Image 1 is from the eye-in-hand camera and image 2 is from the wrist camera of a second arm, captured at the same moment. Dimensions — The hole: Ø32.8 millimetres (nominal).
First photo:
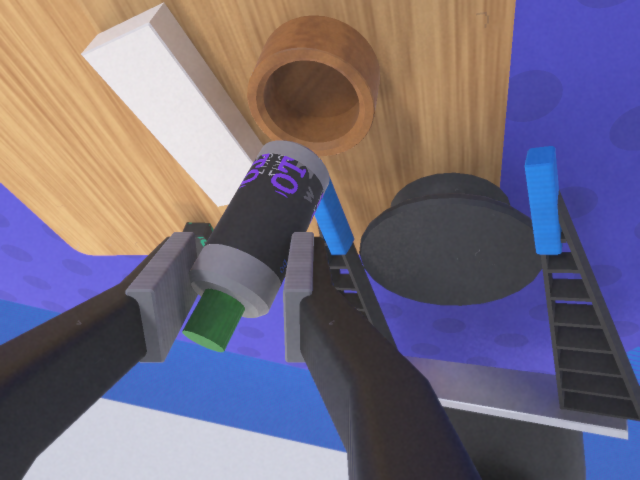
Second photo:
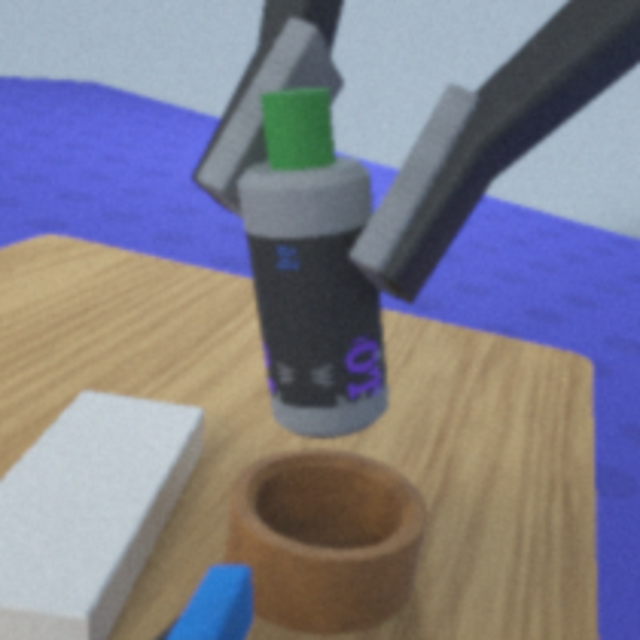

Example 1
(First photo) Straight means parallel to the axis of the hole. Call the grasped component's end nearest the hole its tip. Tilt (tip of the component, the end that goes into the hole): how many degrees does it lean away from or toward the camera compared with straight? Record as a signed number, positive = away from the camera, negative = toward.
-9°
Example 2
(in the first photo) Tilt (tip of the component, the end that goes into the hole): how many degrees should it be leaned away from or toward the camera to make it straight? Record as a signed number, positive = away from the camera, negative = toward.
9°
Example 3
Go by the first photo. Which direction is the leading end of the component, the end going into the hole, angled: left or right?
right
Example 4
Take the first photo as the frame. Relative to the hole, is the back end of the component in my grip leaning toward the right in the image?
No
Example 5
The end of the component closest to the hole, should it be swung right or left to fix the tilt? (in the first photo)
It should be swung left.
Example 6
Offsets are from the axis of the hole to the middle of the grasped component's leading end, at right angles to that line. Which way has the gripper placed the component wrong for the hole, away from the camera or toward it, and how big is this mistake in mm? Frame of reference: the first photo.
Away from the camera, 4.2 mm.
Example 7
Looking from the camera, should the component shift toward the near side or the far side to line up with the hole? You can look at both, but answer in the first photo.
Near side
